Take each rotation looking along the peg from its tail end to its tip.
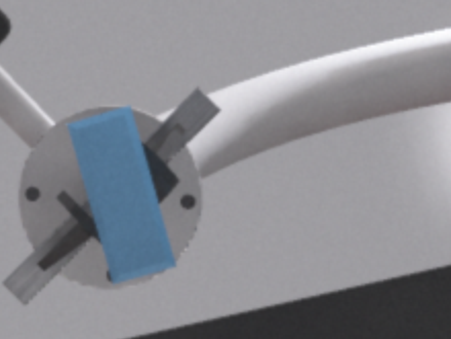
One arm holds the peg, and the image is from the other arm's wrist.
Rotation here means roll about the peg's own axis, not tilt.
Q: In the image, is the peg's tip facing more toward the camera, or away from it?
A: toward
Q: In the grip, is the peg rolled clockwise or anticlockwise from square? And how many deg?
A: anticlockwise, 29°
